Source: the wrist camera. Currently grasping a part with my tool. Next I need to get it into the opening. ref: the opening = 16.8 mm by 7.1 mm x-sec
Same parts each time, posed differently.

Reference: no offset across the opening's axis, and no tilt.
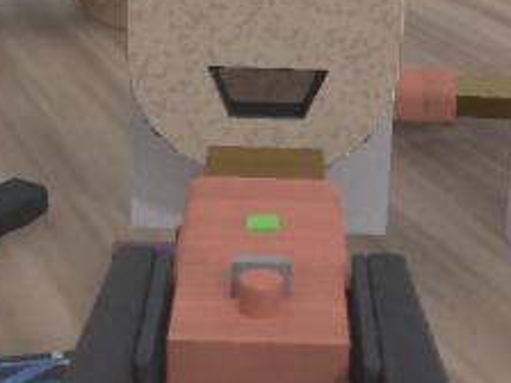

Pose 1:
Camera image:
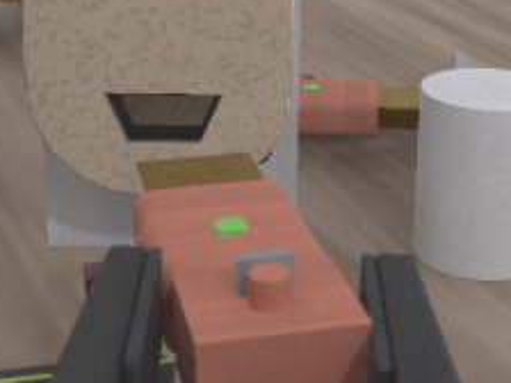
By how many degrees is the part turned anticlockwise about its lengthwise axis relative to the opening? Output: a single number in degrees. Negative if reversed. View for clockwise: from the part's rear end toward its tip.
2.0
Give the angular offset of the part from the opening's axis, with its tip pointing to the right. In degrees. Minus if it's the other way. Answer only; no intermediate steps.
-11.6
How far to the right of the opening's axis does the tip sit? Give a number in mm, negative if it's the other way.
6
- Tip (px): (192, 176)
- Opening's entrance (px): (163, 118)
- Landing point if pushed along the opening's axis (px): (207, 88)

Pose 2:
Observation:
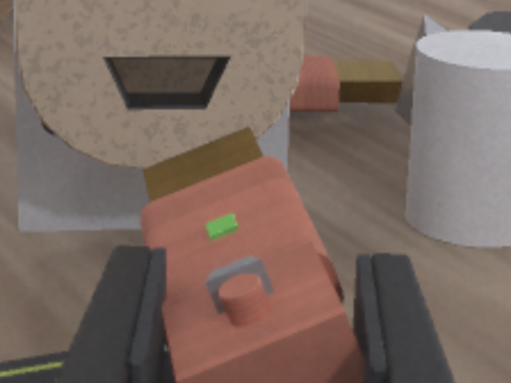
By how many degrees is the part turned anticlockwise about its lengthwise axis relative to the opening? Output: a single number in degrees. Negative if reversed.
21.8
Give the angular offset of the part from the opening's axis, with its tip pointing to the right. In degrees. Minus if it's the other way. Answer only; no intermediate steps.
-2.0
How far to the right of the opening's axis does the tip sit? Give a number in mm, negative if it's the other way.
2
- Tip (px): (203, 165)
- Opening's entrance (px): (167, 83)
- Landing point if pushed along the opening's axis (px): (189, 106)

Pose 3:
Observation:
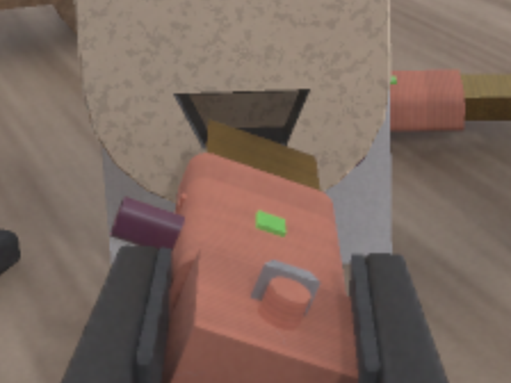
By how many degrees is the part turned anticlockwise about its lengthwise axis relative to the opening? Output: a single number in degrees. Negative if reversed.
-23.4
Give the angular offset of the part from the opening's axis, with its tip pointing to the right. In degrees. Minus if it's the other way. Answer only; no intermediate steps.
-1.7
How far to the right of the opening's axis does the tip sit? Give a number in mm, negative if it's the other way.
2
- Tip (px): (254, 155)
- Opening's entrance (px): (243, 119)
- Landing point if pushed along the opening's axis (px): (256, 131)

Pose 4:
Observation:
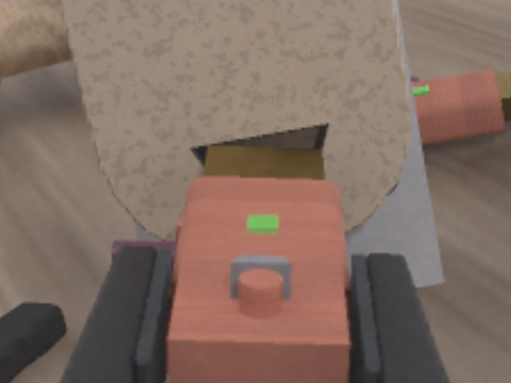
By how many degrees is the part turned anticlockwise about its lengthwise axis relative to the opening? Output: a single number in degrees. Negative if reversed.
-12.7
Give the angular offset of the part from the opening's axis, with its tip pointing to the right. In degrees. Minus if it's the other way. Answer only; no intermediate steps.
0.0
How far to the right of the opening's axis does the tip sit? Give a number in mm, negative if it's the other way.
0
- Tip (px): (264, 166)
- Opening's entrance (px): (264, 164)
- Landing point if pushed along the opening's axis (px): (264, 162)

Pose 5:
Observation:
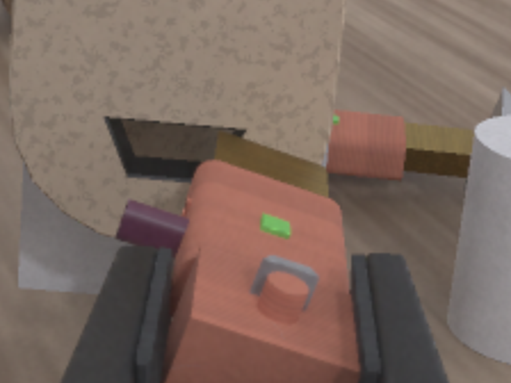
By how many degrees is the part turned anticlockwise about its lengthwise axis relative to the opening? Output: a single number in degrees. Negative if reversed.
-14.7
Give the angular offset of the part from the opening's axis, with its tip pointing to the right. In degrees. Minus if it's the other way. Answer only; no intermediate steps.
0.0
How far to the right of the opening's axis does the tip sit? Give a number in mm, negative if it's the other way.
12
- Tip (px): (265, 166)
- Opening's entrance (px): (173, 152)
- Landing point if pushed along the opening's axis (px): (265, 166)

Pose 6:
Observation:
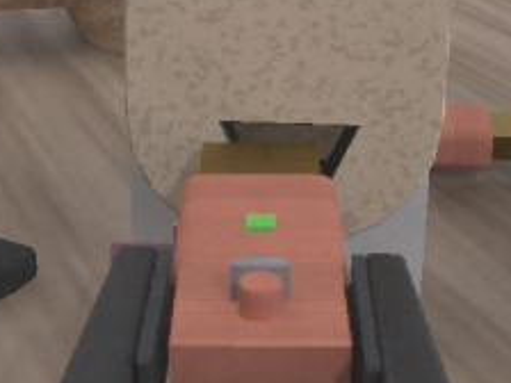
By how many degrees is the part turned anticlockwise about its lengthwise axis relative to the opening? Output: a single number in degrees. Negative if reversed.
1.3
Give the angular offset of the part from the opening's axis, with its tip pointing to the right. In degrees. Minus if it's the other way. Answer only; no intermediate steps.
-0.9
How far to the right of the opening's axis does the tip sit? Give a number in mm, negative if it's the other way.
-4
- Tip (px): (259, 161)
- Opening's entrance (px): (288, 152)
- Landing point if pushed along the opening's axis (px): (260, 155)

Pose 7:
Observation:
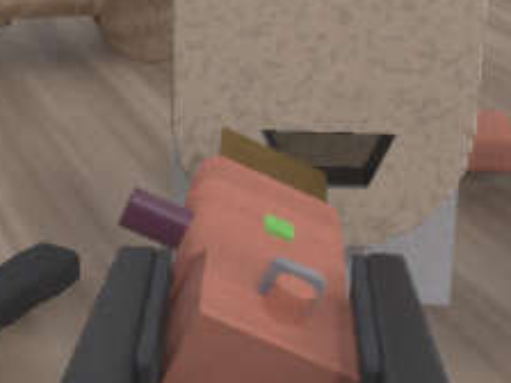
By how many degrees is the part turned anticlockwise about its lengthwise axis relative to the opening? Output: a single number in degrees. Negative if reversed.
-24.2
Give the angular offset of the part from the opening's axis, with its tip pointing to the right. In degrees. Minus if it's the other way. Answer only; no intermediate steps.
0.0
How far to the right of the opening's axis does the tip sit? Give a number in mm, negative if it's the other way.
-8
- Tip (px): (264, 166)
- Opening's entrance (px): (327, 159)
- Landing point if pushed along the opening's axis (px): (265, 142)
